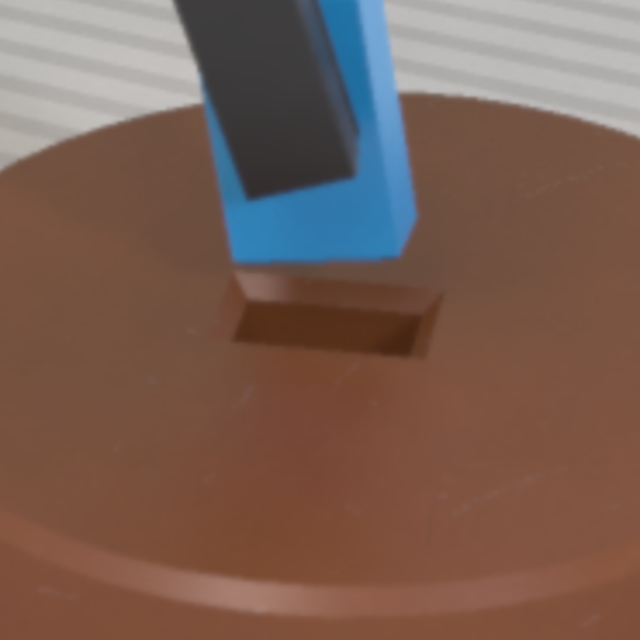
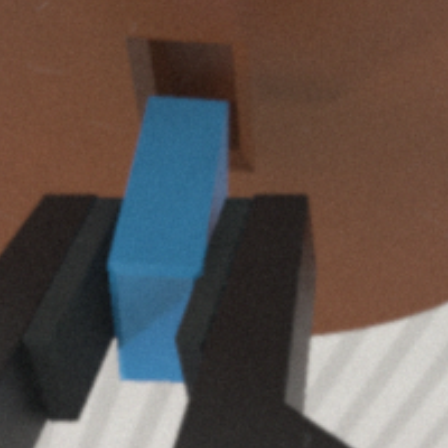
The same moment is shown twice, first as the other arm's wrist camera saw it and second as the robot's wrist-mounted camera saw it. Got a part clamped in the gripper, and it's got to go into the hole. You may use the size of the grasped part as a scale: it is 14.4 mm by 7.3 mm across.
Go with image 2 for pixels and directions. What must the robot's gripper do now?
Tilt the part's back end 9° away from the camera, pivoting on its leading end. Turn it 3° counterclockwise, as seen from its back end. Then push it straight in.
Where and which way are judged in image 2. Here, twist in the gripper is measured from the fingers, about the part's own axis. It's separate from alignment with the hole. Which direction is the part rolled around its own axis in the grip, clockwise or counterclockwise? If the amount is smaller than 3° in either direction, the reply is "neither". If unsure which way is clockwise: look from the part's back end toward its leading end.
Clockwise
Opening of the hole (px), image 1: (326, 314)
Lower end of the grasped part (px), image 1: (326, 246)
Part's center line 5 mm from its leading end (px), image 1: (317, 193)
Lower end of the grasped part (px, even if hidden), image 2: (190, 153)
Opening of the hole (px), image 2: (194, 108)
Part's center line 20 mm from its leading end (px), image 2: (164, 294)
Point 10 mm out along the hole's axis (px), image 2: (181, 179)
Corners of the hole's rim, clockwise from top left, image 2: (144, 50), (230, 55), (239, 161), (161, 157)
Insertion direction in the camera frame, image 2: [-0.04, -0.77, 0.64]
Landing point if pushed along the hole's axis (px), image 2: (199, 108)
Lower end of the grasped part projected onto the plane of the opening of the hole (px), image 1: (327, 311)
